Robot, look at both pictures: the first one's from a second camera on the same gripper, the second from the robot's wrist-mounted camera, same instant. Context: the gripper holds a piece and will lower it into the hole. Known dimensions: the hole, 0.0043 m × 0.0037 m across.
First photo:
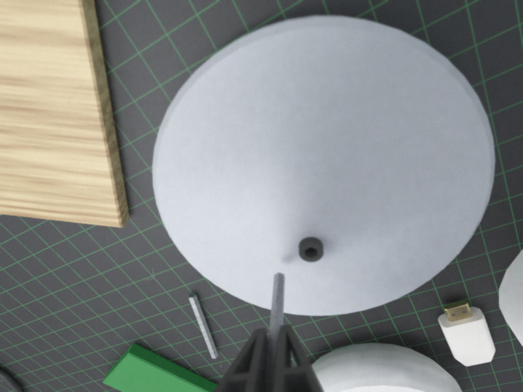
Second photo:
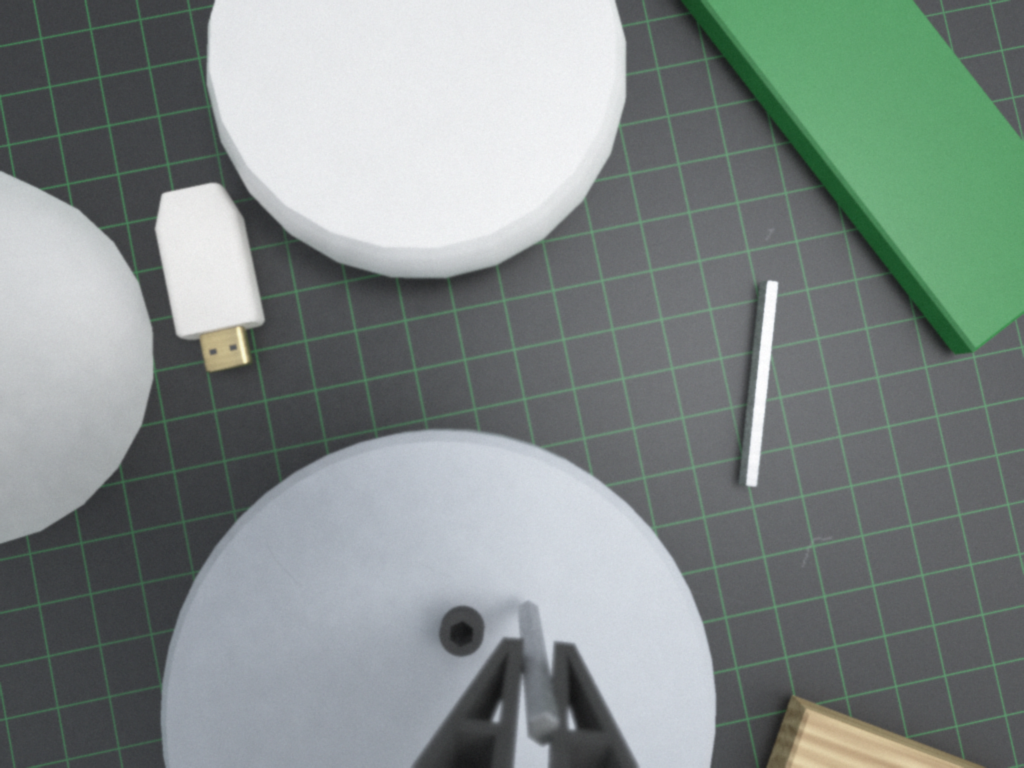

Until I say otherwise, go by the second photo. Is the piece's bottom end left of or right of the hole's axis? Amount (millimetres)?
10.5 mm right

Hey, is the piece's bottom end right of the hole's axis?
Yes

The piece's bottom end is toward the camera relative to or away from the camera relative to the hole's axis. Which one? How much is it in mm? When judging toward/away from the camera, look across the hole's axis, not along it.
4.9 mm toward

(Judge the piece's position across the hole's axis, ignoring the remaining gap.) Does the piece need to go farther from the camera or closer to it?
Farther from the camera, by 4.9 mm.
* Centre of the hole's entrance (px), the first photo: (311, 252)
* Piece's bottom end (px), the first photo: (279, 276)
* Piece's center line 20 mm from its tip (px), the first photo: (275, 333)
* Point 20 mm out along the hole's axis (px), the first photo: (314, 306)
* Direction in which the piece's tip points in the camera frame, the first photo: [0.09, -0.50, 0.86]
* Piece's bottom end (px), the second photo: (528, 610)
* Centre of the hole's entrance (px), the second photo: (461, 634)
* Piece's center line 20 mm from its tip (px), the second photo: (534, 659)
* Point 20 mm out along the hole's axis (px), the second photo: (452, 686)
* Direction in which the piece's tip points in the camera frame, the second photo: [-0.02, 0.04, 1.00]
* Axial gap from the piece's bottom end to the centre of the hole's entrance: 2.8 mm
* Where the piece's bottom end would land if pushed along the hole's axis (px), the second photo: (527, 605)
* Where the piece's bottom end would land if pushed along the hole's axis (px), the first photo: (280, 269)

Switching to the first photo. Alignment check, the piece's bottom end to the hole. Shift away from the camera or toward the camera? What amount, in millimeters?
7.0 mm toward

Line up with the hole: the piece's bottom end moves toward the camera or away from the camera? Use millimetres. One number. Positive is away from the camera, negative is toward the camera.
-7.0
